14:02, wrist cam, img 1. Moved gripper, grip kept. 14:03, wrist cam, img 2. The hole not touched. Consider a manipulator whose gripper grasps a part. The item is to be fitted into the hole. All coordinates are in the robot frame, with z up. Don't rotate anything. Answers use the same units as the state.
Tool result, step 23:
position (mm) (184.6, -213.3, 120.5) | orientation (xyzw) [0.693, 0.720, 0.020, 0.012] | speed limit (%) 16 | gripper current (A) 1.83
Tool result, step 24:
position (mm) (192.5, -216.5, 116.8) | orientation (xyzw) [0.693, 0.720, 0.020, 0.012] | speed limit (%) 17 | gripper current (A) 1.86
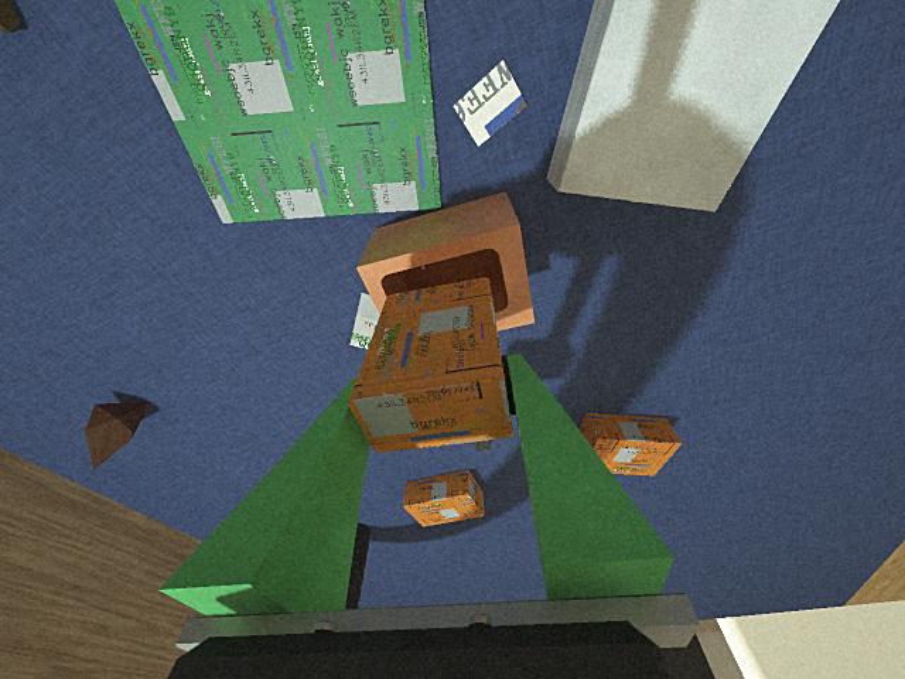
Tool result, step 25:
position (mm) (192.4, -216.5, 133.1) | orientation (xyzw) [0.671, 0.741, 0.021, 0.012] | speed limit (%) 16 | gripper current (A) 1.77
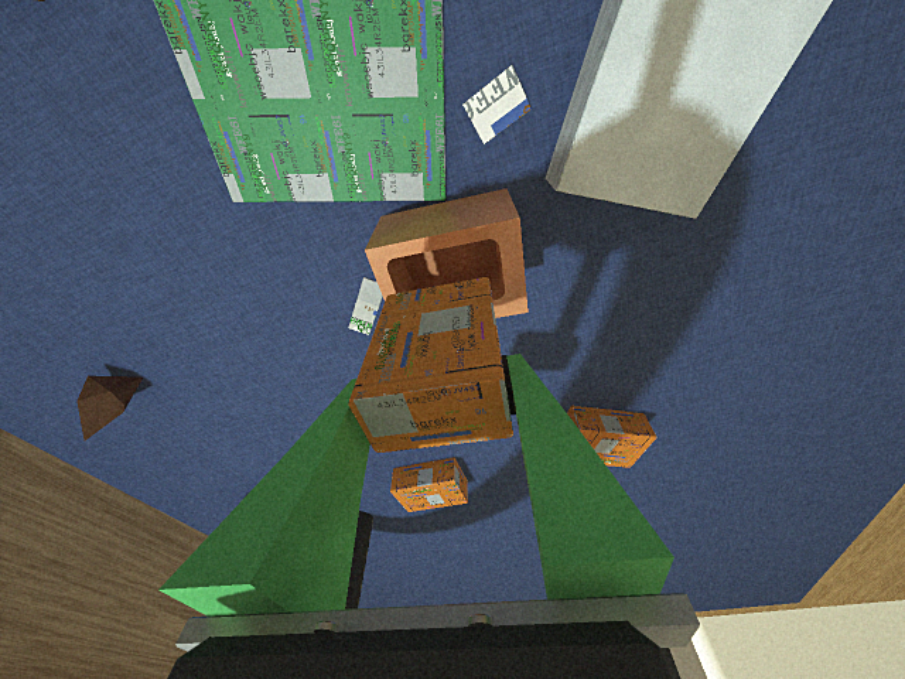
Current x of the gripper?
192.4

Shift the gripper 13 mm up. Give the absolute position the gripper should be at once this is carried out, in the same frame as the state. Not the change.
(192.4, -216.5, 146.1)

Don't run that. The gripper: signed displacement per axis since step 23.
(7.8, -3.2, 12.6)
